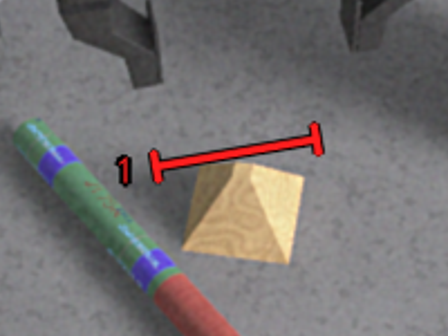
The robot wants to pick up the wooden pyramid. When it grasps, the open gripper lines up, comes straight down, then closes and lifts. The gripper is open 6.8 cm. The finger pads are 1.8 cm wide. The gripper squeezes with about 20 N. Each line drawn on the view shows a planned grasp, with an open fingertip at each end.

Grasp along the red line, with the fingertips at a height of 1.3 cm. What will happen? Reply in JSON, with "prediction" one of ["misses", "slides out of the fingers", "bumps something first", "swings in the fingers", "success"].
{"prediction": "slides out of the fingers"}
